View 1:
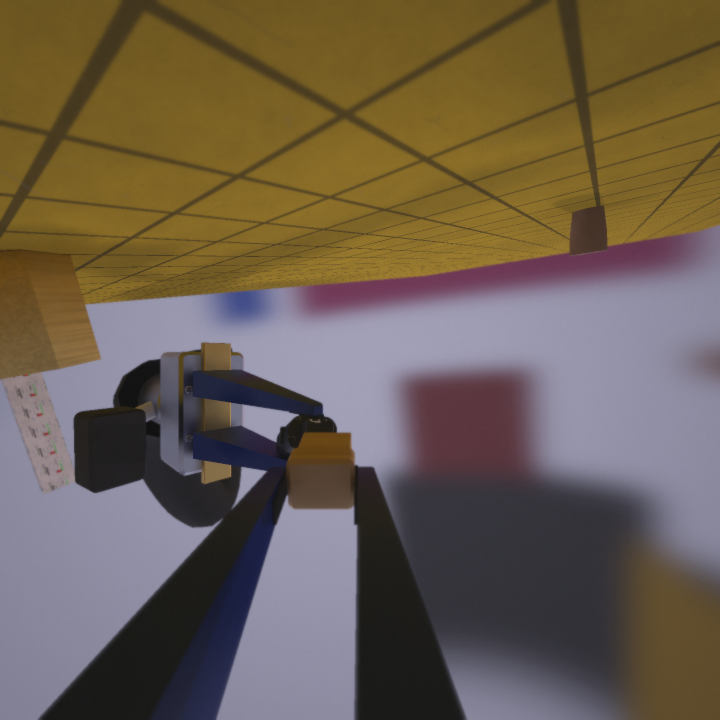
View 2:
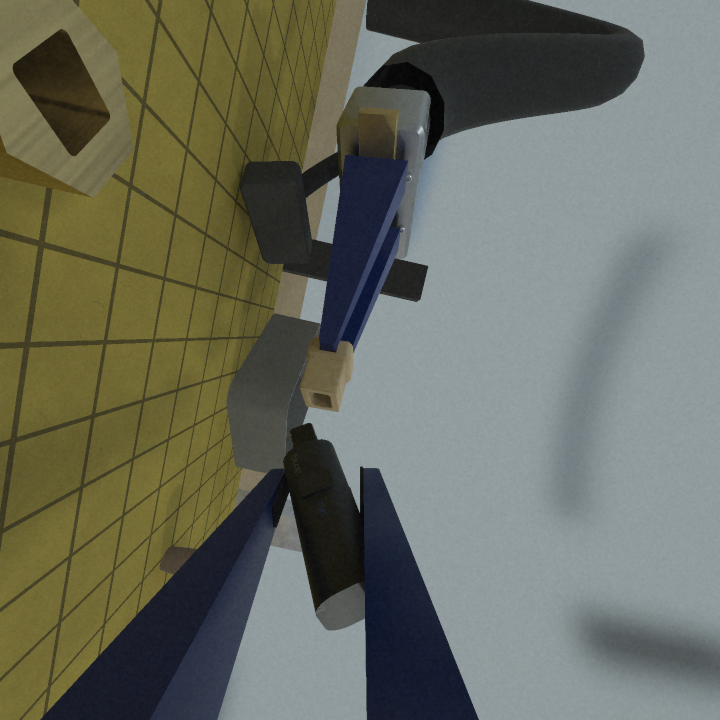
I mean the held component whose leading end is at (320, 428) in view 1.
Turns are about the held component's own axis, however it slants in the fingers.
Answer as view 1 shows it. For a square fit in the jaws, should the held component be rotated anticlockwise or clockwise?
Anticlockwise

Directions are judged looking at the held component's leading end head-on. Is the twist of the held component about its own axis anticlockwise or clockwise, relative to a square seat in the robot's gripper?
Clockwise
